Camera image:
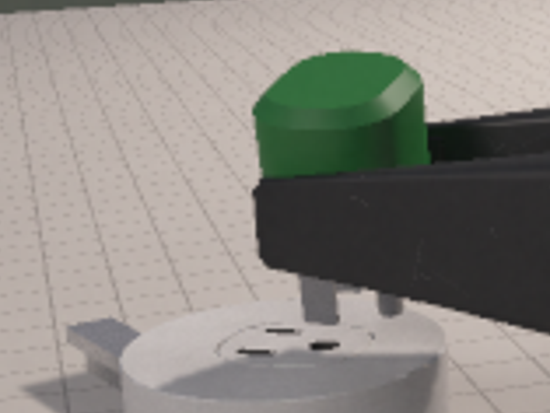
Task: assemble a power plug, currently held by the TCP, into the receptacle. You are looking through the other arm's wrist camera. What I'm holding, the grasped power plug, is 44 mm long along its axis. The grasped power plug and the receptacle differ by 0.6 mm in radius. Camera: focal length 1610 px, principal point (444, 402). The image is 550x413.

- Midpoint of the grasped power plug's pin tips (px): (360, 309)
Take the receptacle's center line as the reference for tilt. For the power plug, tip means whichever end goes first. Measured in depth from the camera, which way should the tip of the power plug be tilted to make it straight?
Toward the camera
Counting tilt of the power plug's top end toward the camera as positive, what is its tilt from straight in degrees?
11°
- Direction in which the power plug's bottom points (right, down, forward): [0.06, 0.85, 0.52]
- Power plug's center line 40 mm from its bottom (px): (339, 102)
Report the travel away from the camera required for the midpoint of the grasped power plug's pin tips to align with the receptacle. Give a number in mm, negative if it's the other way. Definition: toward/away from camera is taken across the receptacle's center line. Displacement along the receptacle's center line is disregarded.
5.5
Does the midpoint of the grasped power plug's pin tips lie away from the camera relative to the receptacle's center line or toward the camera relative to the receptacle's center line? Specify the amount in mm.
Toward, 5.5 mm
